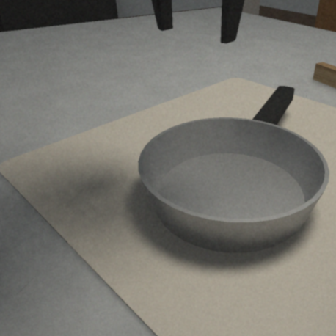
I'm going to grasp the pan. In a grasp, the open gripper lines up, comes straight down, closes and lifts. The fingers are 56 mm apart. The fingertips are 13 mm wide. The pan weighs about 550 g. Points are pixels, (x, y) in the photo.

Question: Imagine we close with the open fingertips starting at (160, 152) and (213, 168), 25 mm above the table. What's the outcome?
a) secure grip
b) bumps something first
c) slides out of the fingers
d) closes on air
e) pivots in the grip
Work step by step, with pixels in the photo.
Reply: Way in: a finger hits the pan at (154, 141).
Answer: b
